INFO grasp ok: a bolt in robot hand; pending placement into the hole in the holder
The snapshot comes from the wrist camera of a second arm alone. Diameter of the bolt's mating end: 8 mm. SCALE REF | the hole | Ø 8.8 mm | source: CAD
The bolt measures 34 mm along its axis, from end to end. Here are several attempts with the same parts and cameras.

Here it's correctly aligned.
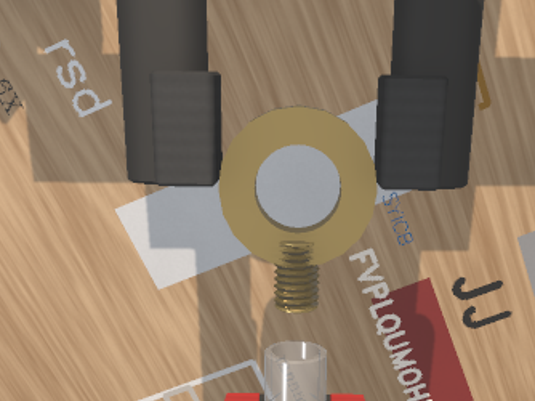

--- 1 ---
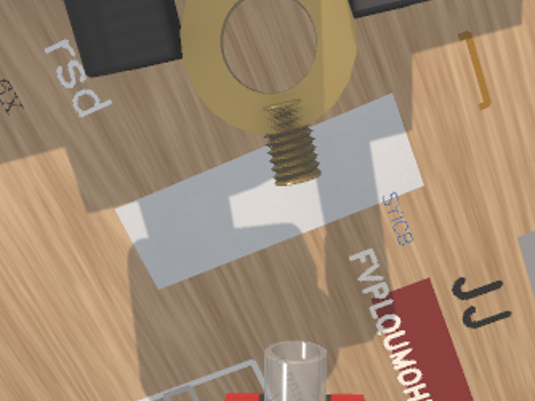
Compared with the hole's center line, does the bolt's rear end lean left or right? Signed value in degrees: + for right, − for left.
-13
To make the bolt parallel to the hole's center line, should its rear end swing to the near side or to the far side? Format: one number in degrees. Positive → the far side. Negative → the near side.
0
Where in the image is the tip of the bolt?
[298, 180]
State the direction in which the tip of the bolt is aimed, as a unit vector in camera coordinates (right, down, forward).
[0.21, 0.92, 0.35]

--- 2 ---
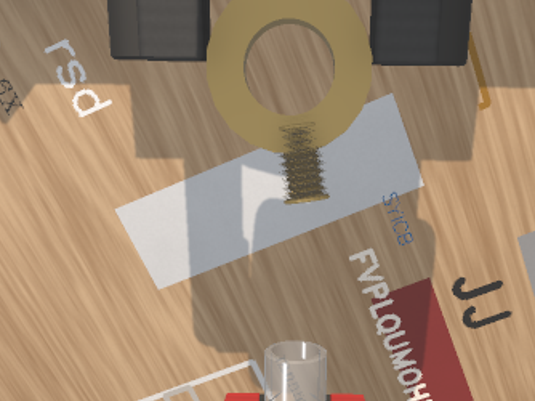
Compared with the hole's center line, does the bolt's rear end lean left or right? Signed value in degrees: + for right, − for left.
-9
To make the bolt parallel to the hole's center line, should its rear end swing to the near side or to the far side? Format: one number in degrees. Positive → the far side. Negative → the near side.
-7
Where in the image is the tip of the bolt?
[306, 201]
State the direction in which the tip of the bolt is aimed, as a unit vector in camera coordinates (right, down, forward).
[0.13, 0.96, 0.23]

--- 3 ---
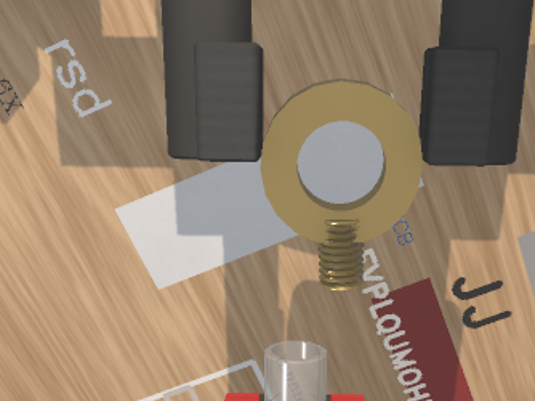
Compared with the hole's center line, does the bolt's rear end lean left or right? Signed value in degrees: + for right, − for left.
-2
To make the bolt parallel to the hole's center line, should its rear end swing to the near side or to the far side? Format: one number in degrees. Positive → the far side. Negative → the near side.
5
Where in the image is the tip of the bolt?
[341, 284]
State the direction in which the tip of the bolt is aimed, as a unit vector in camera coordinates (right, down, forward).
[0.02, 0.90, 0.43]

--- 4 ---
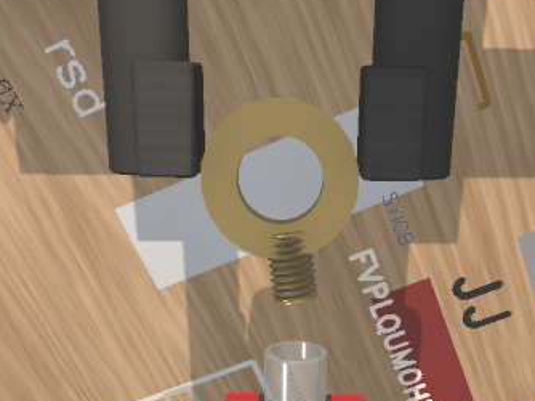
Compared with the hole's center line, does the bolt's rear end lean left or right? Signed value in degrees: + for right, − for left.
-8
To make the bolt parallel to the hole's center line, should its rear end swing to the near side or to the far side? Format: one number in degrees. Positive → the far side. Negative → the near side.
-1
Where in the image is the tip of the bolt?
[295, 298]
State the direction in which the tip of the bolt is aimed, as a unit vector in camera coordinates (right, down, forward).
[0.12, 0.94, 0.33]

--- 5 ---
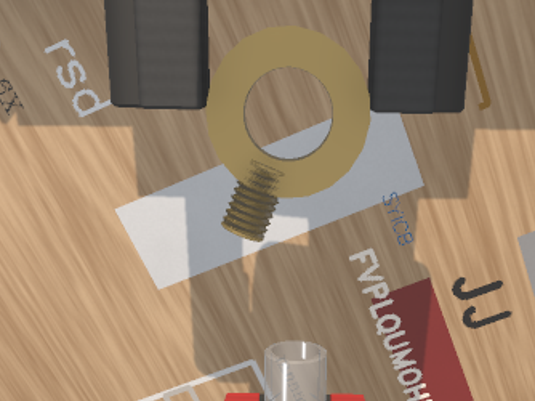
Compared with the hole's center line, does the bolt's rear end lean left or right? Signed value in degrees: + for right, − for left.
22
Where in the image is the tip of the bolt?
[241, 232]
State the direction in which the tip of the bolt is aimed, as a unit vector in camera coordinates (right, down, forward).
[-0.39, 0.87, 0.30]

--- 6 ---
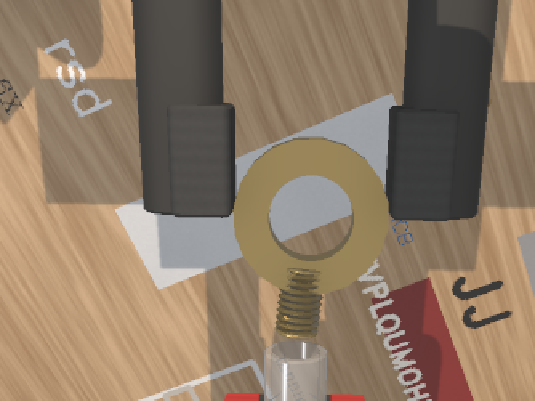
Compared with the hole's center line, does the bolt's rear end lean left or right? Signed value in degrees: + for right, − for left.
6
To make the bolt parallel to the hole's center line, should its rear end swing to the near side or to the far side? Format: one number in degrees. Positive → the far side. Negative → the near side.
-1
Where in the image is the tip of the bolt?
[295, 332]
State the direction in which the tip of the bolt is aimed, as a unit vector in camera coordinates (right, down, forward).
[-0.13, 0.94, 0.33]

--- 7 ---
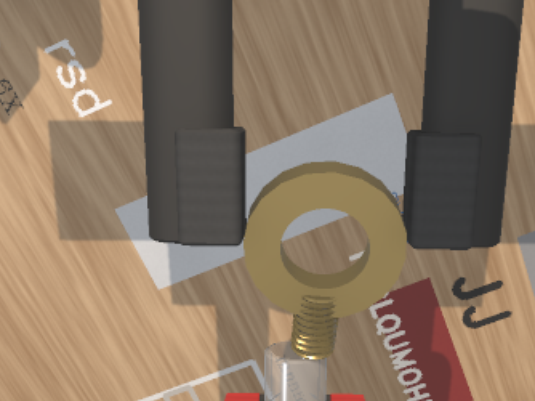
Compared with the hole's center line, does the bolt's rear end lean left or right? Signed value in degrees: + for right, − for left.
4
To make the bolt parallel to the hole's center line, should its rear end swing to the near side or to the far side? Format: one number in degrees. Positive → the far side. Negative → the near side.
15
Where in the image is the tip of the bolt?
[312, 347]
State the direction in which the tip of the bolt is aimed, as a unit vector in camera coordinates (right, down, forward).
[-0.09, 0.81, 0.57]
